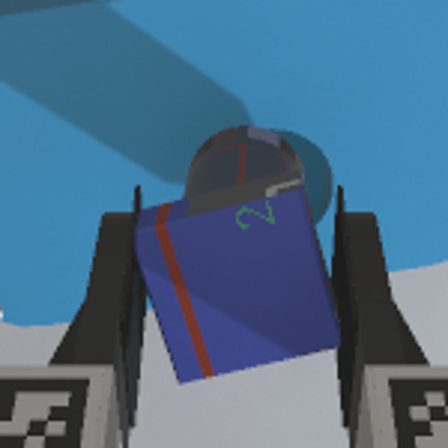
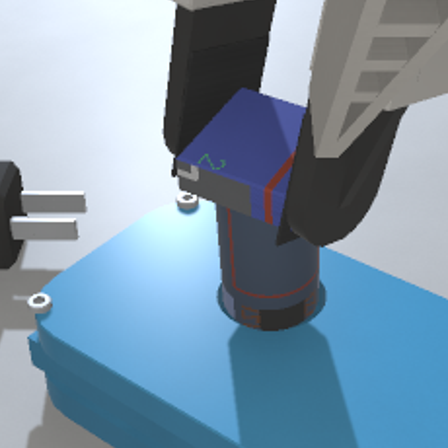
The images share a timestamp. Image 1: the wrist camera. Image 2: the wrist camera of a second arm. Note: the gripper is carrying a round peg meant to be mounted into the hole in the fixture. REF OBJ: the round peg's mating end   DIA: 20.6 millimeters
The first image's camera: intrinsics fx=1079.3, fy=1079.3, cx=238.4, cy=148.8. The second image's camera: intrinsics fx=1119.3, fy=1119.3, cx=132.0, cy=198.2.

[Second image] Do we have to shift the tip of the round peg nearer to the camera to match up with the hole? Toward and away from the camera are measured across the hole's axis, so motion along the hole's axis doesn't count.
No
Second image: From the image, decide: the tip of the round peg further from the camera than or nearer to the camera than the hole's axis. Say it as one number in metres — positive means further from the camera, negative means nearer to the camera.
-0.0061
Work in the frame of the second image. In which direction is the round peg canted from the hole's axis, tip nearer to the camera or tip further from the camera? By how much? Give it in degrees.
10° further
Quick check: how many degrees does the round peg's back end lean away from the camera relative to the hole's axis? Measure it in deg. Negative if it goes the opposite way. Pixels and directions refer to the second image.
-10
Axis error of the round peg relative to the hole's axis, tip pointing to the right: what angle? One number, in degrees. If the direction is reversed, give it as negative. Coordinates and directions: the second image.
1
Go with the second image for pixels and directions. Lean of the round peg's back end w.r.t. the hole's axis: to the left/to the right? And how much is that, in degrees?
1° left
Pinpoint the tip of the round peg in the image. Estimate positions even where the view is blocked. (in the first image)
[246, 177]
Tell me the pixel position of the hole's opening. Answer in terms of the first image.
[267, 189]
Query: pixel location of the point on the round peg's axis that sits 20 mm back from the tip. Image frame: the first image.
[243, 220]
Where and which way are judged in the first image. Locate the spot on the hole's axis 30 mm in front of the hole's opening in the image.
[286, 278]
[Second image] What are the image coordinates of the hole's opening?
[271, 294]
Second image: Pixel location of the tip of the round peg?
[270, 299]
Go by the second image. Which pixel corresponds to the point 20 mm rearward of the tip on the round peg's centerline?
[268, 234]
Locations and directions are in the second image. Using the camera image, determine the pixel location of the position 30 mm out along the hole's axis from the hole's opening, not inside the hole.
[269, 182]
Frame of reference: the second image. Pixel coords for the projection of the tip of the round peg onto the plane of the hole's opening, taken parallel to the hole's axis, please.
[271, 312]
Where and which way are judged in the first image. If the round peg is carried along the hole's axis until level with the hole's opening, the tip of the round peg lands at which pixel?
[244, 168]
